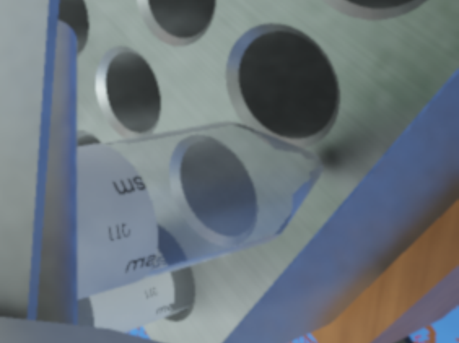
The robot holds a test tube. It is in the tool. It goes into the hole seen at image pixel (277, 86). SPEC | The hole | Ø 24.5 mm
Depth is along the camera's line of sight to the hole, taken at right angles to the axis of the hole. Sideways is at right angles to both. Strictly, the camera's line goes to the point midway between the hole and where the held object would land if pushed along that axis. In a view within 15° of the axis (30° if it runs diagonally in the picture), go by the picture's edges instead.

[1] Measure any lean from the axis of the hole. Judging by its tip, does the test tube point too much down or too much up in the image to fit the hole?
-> down
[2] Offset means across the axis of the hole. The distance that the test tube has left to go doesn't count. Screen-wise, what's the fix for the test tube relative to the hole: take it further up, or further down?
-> Take it further up on the screen.
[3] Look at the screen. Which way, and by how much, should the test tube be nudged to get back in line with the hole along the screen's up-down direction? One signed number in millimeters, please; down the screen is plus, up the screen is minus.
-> -18 mm
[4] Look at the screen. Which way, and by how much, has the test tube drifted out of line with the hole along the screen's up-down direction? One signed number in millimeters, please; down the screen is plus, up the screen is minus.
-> +18 mm
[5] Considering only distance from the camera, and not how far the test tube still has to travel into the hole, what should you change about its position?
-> Move it farther from the camera
